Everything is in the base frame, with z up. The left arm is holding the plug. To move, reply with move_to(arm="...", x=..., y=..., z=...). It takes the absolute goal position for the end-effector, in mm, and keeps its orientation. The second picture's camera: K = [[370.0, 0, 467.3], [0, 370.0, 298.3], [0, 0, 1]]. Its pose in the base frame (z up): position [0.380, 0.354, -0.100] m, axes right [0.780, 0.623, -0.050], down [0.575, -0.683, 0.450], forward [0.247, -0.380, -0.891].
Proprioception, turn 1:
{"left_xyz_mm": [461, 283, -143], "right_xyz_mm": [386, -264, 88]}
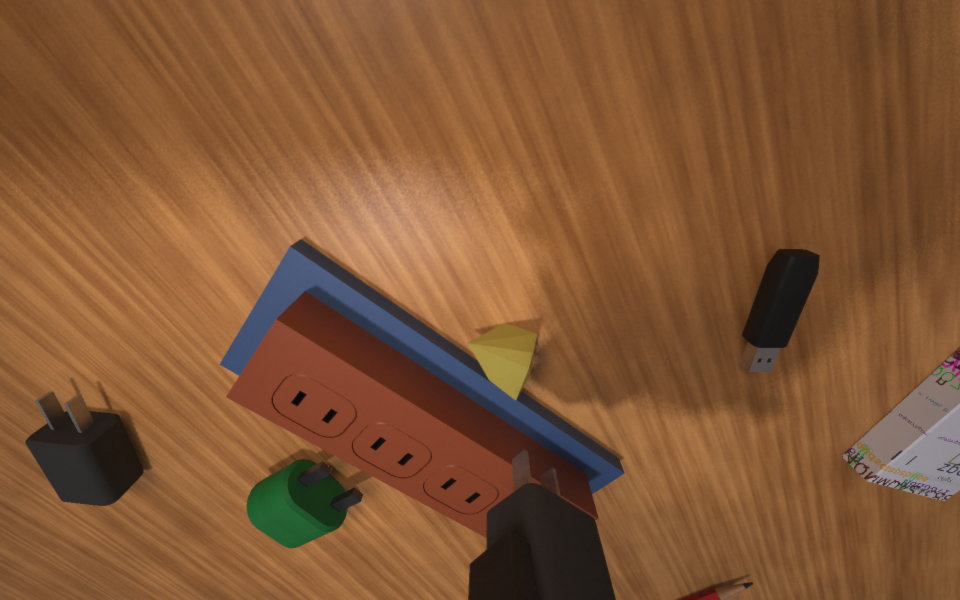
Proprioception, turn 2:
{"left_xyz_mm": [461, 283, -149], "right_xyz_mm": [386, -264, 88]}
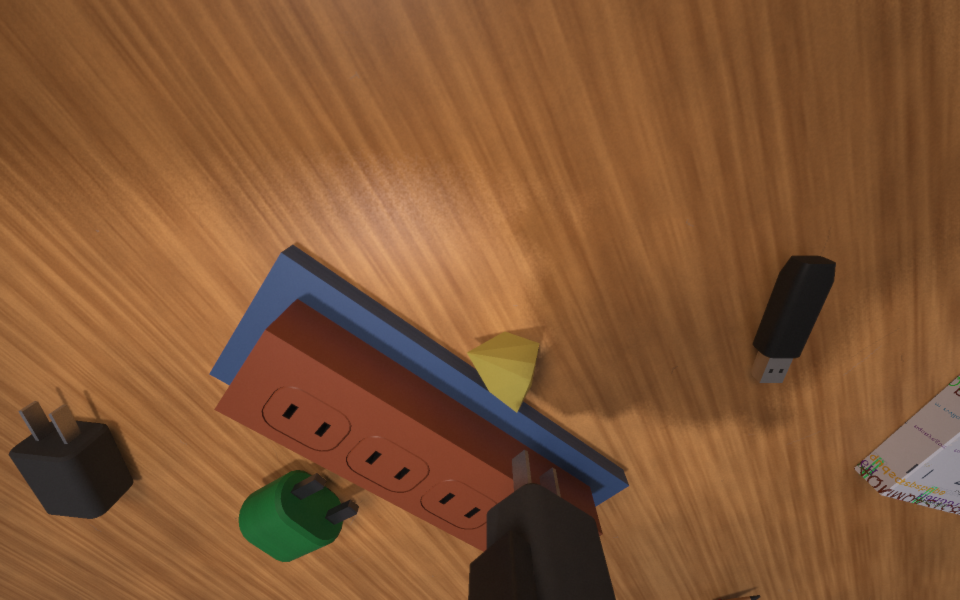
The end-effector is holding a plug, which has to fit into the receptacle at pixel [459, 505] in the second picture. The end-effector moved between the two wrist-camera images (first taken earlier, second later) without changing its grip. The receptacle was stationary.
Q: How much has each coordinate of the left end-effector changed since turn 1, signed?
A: [0, 0, -6]

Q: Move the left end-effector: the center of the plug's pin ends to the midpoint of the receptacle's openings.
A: move_to(arm="left", x=461, y=242, z=-154)
